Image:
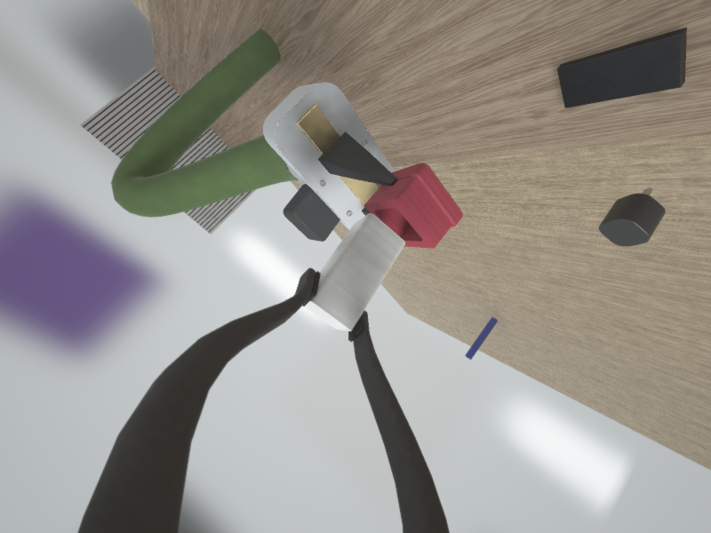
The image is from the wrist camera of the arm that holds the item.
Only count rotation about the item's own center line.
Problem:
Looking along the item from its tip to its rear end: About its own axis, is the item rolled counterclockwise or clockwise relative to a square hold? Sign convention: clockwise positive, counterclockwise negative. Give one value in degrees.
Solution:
+5

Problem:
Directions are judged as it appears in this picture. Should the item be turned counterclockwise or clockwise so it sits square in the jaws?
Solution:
clockwise
